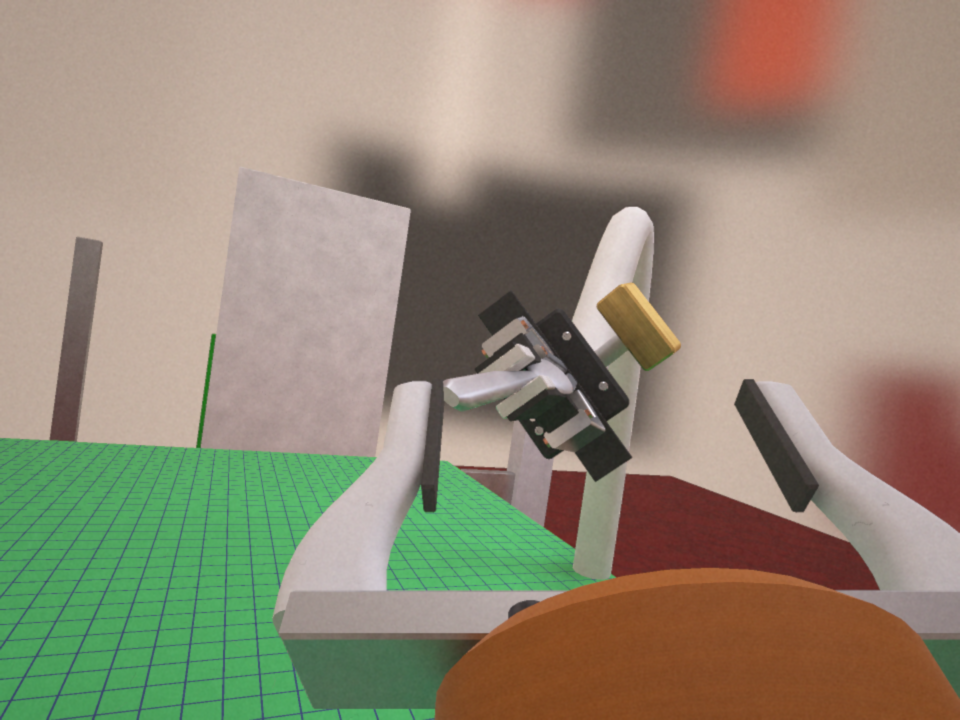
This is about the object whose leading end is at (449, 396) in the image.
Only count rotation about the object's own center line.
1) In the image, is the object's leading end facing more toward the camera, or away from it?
Toward
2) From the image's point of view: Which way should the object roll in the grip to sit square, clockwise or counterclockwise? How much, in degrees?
16 degrees clockwise
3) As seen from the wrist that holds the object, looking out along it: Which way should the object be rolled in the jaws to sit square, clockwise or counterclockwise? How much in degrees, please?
16 degrees counterclockwise
